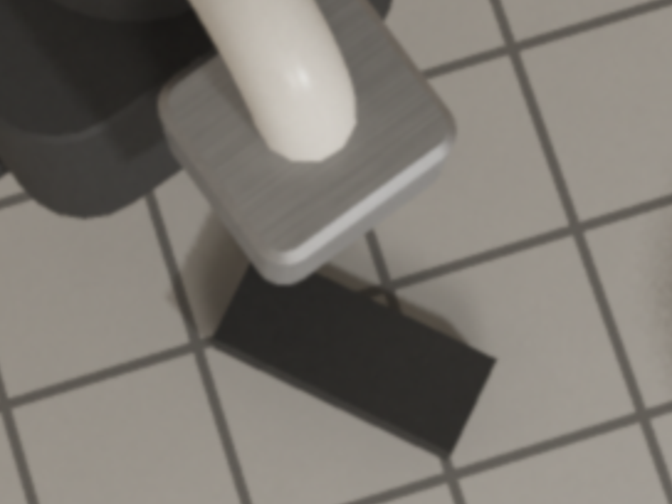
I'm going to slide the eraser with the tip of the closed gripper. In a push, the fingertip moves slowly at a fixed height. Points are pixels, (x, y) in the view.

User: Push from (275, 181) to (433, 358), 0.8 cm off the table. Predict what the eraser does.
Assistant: It slides, and turns clockwise by about 10° (seen from above).
